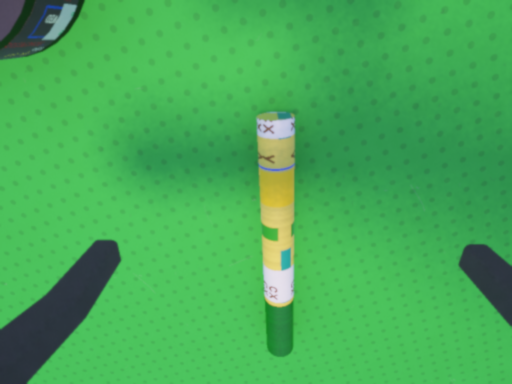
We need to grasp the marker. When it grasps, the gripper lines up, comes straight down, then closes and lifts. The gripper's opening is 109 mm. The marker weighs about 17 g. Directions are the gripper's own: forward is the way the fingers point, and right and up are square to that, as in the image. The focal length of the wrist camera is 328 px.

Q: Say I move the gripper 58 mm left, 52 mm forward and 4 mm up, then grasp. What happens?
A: A finger hits the marker on the way in.

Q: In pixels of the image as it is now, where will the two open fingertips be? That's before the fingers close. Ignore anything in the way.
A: (35, 175) and (272, 177)

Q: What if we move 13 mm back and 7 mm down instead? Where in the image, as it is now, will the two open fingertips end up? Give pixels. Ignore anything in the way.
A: (106, 297) and (478, 302)

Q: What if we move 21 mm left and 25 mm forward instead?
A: (89, 212) and (370, 215)
